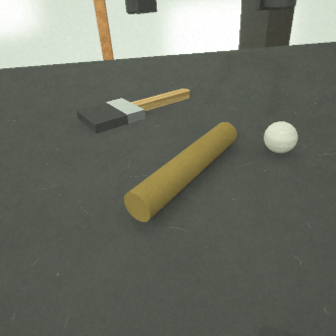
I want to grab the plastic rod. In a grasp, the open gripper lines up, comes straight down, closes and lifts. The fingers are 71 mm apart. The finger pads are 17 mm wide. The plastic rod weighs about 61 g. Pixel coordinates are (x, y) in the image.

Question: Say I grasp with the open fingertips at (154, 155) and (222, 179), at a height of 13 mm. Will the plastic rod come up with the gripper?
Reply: Yes
